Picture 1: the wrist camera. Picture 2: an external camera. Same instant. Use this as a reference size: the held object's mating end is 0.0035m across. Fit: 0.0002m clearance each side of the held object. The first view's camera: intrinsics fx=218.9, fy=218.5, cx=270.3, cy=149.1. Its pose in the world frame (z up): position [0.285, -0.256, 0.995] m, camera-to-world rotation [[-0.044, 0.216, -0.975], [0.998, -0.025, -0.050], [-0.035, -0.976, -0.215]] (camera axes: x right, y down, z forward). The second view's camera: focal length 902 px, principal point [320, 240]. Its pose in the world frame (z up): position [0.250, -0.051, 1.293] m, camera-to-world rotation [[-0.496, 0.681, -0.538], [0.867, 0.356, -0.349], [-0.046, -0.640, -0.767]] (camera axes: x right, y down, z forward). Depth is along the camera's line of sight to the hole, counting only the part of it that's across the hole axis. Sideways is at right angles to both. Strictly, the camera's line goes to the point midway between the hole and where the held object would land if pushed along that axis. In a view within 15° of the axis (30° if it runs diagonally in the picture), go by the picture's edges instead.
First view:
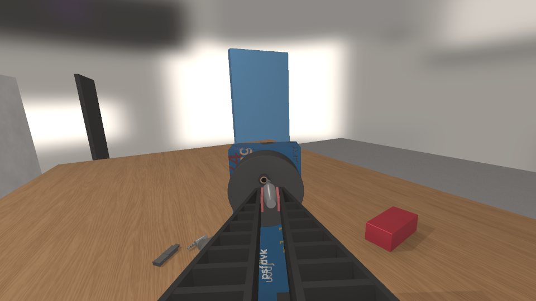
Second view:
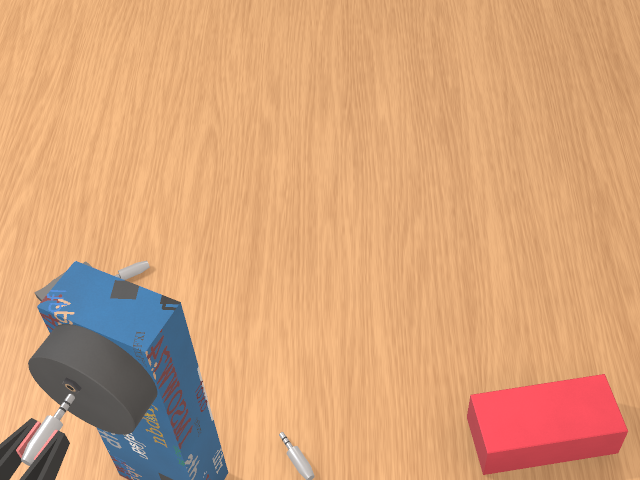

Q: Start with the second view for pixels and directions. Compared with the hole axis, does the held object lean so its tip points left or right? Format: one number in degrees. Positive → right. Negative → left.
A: -2
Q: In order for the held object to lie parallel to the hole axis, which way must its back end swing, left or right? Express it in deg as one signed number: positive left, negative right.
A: +2
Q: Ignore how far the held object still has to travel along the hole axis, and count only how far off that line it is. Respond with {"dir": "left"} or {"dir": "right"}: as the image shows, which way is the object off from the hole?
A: {"dir": "right"}
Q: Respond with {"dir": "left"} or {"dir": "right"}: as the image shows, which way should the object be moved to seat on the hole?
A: {"dir": "left"}
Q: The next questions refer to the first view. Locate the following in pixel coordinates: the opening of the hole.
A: [263, 180]
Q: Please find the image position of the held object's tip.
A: [268, 181]
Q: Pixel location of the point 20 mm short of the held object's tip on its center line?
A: [269, 192]
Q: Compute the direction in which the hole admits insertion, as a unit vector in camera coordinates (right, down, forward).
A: [-0.02, -0.21, 0.98]
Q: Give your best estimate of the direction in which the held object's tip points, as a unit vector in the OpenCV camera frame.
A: [-0.06, -0.22, 0.97]
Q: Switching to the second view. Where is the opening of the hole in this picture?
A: [70, 387]
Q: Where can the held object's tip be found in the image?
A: [72, 395]
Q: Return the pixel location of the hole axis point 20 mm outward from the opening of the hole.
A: [43, 423]
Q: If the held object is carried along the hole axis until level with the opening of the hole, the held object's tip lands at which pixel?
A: [75, 390]
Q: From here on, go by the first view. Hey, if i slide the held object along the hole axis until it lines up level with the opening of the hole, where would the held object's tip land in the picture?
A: [268, 180]
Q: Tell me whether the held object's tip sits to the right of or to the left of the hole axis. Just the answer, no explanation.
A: Right
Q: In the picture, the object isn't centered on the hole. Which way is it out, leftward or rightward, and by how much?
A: Rightward, 3.0 mm
